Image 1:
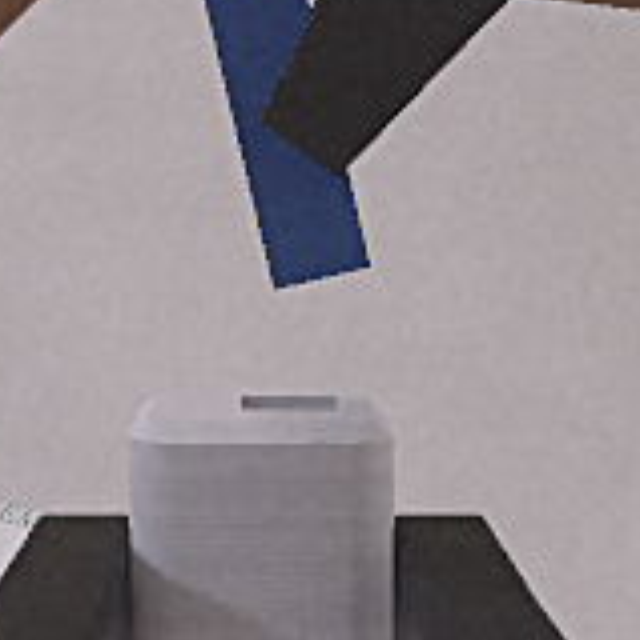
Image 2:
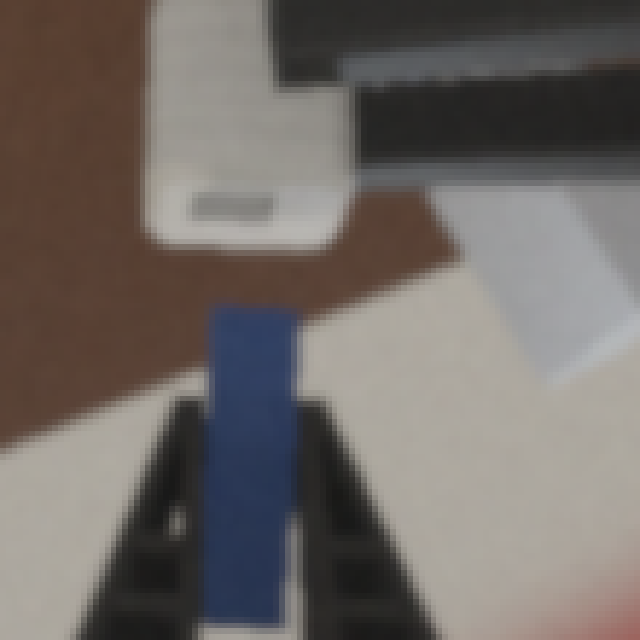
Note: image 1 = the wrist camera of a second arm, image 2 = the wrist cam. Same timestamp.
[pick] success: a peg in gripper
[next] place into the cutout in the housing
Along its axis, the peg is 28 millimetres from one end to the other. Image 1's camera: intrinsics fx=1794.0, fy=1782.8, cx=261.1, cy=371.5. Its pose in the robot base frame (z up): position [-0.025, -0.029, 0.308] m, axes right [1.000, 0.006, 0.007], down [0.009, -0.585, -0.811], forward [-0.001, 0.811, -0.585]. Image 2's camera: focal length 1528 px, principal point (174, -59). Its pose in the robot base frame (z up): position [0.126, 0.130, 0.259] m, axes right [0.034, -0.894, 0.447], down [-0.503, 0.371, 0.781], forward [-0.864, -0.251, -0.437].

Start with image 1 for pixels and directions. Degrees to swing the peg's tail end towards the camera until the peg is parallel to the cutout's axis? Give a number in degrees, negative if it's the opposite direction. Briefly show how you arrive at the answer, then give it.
If it were straight, the peg would be seen about 85° from end-on
It's seen about 87° from end-on
Its tail end leans 87 - 85 = 2° farther from the camera, so its tip points closer to the camera
Answer: 2
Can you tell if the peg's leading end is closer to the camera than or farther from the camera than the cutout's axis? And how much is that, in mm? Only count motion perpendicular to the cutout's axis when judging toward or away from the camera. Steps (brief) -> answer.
Image 1: tip at (320, 276), cutout at (290, 402)
Image 2: tip at (255, 310), cutout at (231, 208)
Let g be the gap along the axis, d the offset away from image 1's camera, and s the offset to the right in image 1
s ≈ 2.5 mm
In image 1 it looks 10.7 mm out along the axis: 0.99 g + 0.15 d = 10.7
In image 2 it looks 2.4 mm across the axis (right is positive): -1.0 d + 0.08 s = 2.4
Solving: g = 11.1 mm, d = -2.2 mm
Answer: closer, 2.2 mm
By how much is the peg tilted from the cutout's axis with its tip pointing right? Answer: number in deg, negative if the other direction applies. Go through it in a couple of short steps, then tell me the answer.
Tip at (320, 276)
20 mm back along its center line: (265, 44)
If it were straight, that would be at (321, 37)
The difference has a component of 56.1 px left
At about 12.02 px/mm, that's 56.1 / 12.02 = 4.7 mm
Its tail end leans asin(4.7 / 20) = 14° that way, so its tip points right
Answer: 14
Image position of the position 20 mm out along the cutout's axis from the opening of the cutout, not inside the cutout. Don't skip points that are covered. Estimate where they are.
(290, 171)
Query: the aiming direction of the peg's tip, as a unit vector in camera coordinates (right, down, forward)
[0.23, 0.97, 0.10]
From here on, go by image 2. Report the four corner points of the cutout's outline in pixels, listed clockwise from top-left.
(191, 192), (276, 195), (268, 223), (188, 220)
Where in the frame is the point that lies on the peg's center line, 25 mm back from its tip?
(240, 586)
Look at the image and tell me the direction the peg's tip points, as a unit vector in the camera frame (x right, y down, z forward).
[0.07, -0.96, 0.28]
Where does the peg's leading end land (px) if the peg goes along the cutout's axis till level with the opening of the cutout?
(255, 200)
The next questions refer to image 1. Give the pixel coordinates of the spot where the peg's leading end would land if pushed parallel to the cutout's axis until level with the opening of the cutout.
(320, 406)
